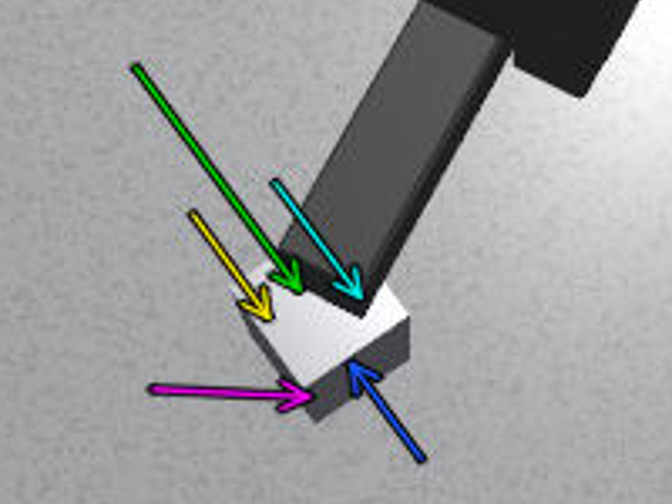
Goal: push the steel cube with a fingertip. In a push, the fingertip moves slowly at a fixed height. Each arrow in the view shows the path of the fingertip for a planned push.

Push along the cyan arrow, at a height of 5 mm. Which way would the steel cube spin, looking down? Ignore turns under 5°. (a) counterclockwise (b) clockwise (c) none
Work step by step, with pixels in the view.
The push goes from (275, 182) to (360, 297).
In the view, it goes mostly down.
The center of mass is at (324, 325). Projected to the push's height, it's at (327, 336).
The push's line passes right of the center of mass.
Pushing down, right of the center of mass, turns it clockwise.
Answer: b
